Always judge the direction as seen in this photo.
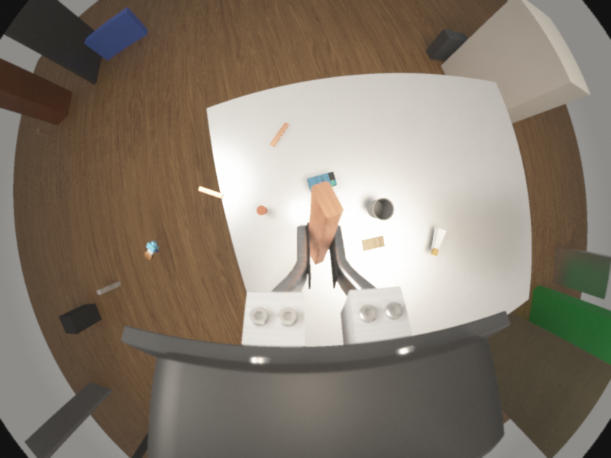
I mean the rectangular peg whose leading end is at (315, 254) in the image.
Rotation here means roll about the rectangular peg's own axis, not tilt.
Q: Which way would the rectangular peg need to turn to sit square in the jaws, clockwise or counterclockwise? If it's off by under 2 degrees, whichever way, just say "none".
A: clockwise

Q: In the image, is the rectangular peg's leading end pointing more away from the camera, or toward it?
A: away
